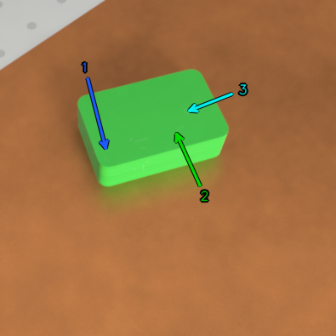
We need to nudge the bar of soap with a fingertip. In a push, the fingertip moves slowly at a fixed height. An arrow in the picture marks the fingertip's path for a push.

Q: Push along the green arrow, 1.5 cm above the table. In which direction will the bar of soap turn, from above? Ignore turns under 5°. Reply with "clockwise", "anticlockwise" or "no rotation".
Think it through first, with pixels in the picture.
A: The push goes from (199, 185) to (176, 134).
In the picture, it goes mostly up.
The center of mass is at (150, 126).
The push's line passes right of the center of mass.
Pushing up, right of the center of mass, turns it counterclockwise.
Answer: anticlockwise
